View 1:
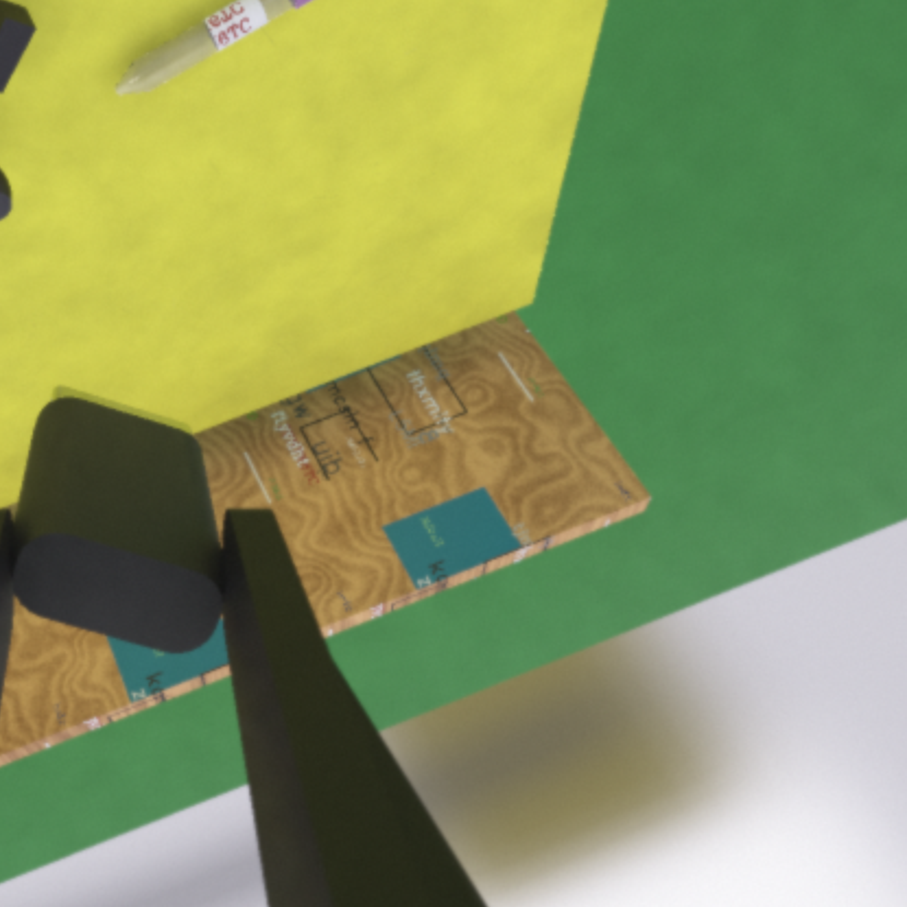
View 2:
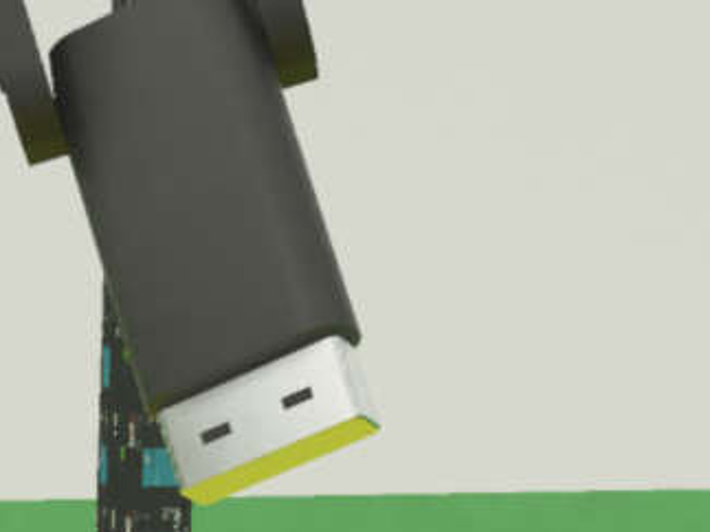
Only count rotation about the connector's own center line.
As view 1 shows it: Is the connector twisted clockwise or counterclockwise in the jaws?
Clockwise
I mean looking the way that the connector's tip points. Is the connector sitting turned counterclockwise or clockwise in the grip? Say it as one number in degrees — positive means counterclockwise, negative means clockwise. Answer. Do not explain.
-18
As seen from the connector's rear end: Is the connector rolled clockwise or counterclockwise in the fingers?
Clockwise
